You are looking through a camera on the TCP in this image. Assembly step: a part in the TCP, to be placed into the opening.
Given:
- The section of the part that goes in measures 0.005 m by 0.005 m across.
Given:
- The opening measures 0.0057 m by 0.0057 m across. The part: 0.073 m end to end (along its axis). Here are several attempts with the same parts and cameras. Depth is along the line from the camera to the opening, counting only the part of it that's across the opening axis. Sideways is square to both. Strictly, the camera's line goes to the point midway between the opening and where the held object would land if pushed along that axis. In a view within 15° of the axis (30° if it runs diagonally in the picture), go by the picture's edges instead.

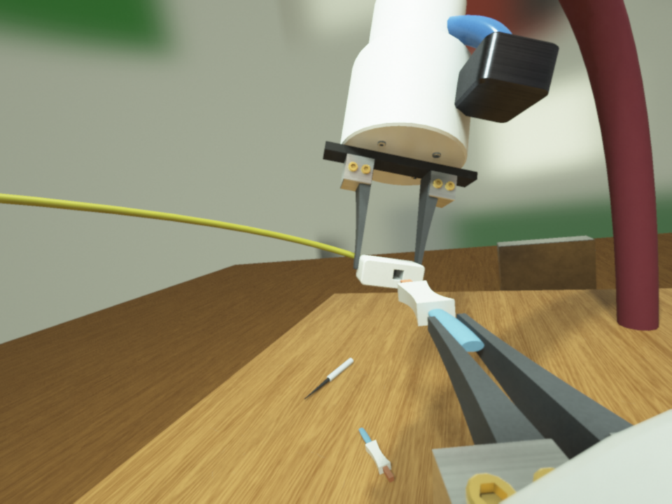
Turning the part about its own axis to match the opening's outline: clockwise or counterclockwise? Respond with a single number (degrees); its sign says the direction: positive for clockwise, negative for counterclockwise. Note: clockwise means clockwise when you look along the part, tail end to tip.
+13.4
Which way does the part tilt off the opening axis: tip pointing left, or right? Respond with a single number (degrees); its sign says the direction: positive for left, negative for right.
-5.1
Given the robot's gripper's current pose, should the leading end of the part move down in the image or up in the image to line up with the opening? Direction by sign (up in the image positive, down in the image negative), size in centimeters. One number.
+0.11
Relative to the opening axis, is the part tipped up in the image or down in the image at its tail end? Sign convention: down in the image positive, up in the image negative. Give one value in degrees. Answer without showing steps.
-0.6
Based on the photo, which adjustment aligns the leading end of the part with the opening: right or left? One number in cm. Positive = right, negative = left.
+0.20
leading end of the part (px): (405, 284)
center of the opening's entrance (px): (398, 275)
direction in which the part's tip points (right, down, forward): [0.00, -0.10, 0.99]

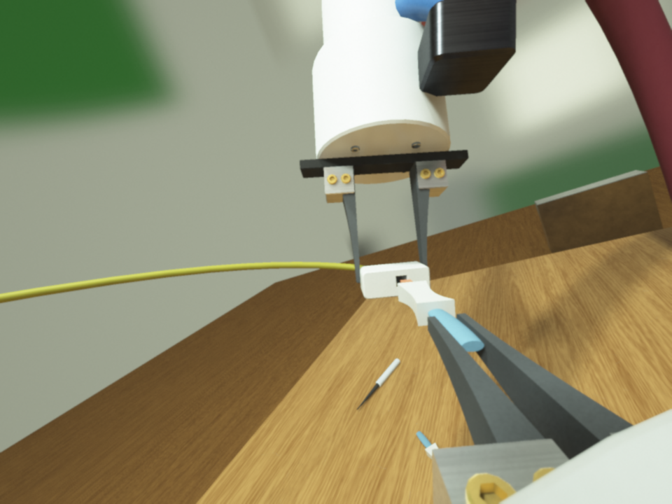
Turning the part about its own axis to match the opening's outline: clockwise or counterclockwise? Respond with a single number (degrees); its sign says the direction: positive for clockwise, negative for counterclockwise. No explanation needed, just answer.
0.0
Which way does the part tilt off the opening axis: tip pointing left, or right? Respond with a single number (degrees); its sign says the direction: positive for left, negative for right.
0.0
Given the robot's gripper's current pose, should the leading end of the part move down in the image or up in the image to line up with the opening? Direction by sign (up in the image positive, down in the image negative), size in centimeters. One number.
0.00
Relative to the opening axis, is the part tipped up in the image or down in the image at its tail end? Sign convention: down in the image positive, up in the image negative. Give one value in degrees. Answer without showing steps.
0.0
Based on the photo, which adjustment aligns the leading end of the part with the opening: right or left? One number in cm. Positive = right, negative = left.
0.00
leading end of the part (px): (405, 284)
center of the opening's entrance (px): (401, 281)
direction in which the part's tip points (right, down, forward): [0.00, -0.10, 0.99]

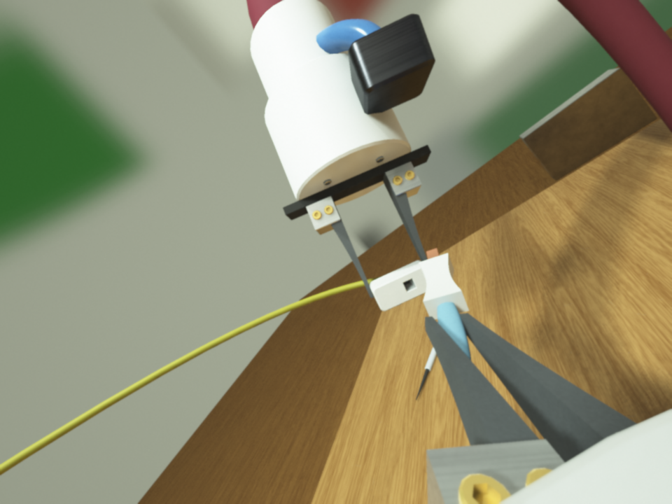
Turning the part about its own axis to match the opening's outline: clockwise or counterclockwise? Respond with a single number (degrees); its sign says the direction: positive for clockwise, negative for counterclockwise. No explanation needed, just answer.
-1.1
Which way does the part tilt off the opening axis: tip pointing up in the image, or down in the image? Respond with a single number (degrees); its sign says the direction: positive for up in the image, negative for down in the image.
+20.4
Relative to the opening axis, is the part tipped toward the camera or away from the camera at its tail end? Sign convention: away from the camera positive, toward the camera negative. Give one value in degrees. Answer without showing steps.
-1.7
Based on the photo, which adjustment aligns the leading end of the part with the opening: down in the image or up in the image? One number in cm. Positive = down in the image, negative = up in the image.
+2.01
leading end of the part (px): (433, 254)
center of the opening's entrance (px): (409, 285)
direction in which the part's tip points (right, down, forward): [0.20, -0.38, 0.90]
